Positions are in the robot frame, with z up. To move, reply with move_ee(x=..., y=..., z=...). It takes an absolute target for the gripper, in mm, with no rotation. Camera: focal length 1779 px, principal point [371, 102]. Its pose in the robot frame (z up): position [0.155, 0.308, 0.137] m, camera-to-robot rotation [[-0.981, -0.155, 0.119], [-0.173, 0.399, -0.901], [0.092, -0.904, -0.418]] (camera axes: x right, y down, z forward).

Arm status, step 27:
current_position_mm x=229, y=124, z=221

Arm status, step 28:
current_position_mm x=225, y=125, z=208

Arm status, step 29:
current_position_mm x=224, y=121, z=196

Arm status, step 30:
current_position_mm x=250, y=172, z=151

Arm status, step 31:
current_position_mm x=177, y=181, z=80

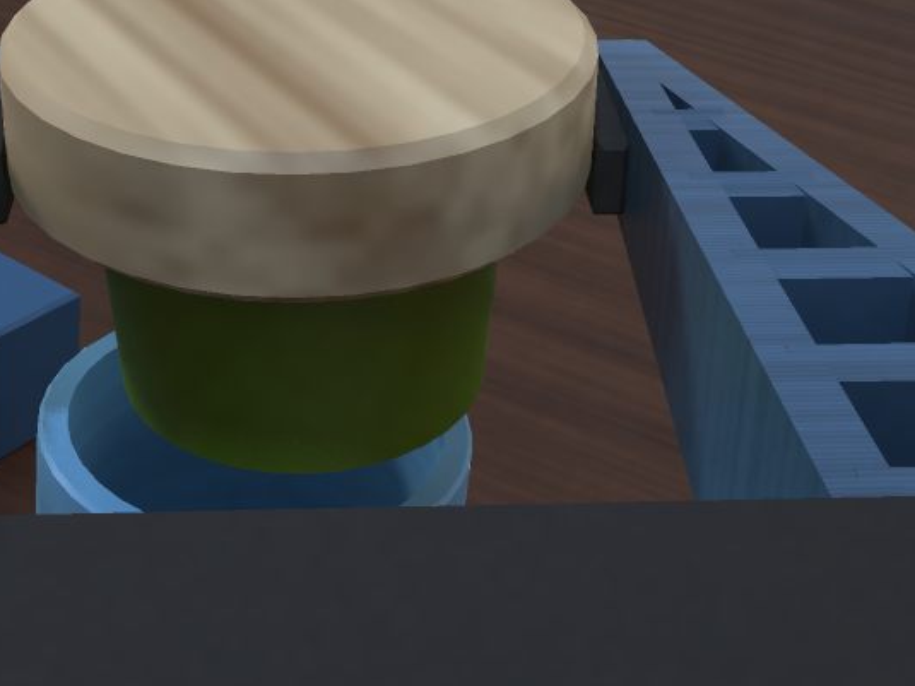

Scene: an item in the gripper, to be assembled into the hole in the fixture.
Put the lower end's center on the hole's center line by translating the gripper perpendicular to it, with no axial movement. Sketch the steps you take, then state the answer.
Now at x=177, y=181, z=80
Move by x=4, y=-4, z=0
x: 177 + 4 = 181
y: 181 - 4 = 177
z: 80 + 0 = 80
Answer: move_ee(x=181, y=177, z=80)
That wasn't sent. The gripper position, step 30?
x=250, y=172, z=151
